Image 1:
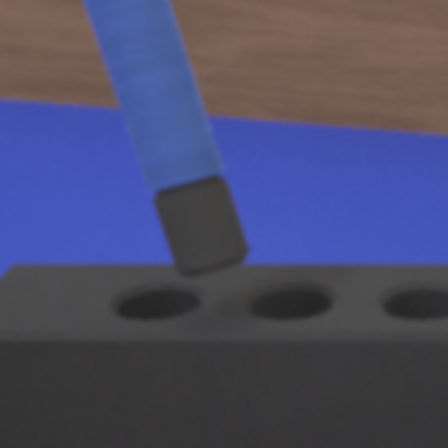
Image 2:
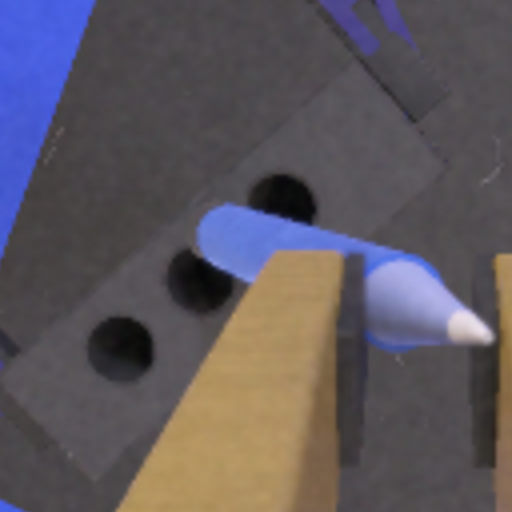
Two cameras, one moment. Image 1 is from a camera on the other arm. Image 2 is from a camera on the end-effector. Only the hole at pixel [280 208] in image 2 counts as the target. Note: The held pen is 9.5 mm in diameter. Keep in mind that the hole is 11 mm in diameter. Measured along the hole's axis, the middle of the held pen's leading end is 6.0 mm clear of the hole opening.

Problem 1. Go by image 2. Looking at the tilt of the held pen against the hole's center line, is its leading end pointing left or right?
left
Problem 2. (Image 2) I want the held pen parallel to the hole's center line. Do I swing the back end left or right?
left
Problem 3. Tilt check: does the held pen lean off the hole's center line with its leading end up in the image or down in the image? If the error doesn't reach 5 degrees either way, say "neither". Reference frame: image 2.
neither
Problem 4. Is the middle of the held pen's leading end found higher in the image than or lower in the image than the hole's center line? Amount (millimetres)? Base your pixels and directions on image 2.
3.1 mm lower
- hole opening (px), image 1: x=158, y=300
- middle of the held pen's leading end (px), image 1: x=216, y=269
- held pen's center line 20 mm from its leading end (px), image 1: x=162, y=108
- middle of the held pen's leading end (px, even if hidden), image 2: x=214, y=230
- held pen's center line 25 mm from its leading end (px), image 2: x=250, y=244
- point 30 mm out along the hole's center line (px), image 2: x=257, y=221
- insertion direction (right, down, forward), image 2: [0.00, -0.13, 0.99]
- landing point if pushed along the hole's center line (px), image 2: x=220, y=228
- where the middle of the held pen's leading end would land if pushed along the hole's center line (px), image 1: x=222, y=313
